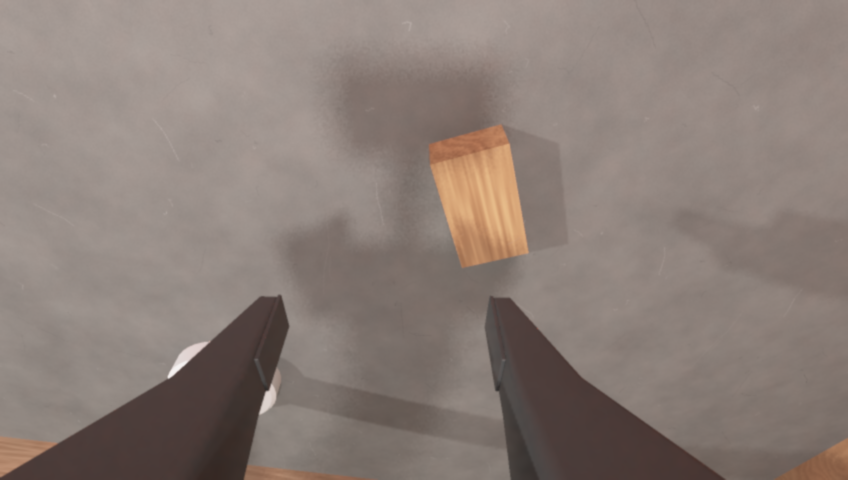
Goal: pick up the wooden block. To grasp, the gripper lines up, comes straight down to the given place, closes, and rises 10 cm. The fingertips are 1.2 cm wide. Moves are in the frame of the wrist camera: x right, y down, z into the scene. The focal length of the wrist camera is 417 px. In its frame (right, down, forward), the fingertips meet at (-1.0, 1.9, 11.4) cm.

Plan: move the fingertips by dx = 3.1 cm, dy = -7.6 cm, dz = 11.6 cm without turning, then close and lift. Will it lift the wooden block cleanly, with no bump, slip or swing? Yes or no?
No
